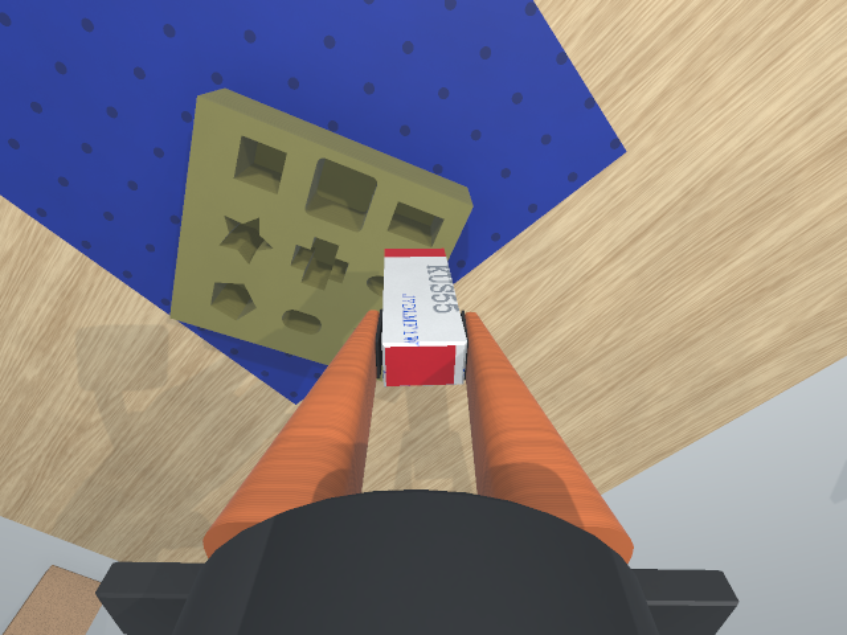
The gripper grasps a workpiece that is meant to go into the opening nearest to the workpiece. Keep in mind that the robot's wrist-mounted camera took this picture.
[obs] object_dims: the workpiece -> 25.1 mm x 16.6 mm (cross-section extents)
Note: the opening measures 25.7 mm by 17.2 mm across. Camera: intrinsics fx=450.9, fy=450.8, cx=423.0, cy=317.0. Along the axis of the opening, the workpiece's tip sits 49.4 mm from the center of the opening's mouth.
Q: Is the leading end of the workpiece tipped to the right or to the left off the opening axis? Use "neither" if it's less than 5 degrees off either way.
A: neither
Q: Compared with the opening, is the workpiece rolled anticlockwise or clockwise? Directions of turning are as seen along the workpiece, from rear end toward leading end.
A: anticlockwise
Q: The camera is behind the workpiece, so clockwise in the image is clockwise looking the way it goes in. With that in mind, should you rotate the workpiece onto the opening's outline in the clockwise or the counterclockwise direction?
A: Rotate it in the clockwise direction.
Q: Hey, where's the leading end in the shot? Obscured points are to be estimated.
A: (414, 265)
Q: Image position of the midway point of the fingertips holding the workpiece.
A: (422, 327)
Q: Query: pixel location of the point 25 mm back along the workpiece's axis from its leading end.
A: (417, 293)
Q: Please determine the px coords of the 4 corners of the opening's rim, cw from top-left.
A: (398, 201), (444, 219), (431, 247), (387, 230)
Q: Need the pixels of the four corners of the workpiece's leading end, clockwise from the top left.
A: (386, 250), (441, 249), (440, 280), (387, 281)
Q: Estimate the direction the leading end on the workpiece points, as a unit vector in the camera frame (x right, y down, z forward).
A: [-0.06, -0.53, 0.85]
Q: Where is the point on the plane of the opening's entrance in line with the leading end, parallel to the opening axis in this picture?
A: (415, 224)
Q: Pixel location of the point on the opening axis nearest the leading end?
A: (414, 265)
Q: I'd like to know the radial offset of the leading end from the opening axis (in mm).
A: 0.2
